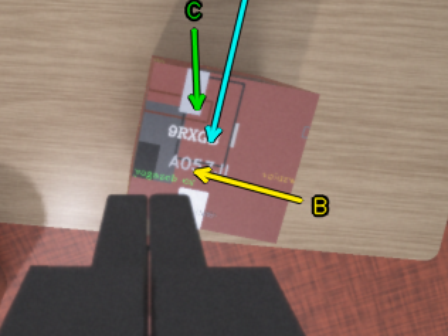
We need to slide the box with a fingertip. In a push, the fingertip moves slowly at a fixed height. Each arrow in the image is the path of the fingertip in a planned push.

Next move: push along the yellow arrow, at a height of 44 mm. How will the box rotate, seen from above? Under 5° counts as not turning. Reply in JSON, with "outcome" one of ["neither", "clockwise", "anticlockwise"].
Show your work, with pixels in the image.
The push goes from [300, 200] to [196, 172].
In the image, it goes mostly left.
The center of mass is at [204, 134].
The push's line passes below the center of mass.
Pushing left, below the center of mass, turns it clockwise.
Answer: {"outcome": "clockwise"}
